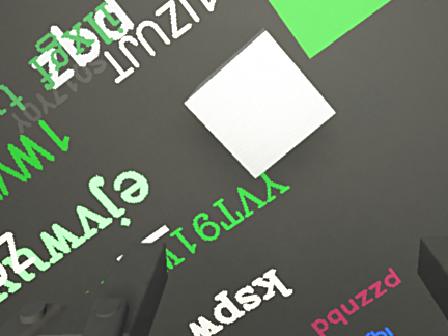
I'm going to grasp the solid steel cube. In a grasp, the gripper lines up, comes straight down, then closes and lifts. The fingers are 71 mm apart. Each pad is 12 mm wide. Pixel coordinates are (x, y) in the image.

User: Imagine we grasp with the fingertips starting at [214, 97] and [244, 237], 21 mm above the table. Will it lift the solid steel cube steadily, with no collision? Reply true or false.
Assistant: false
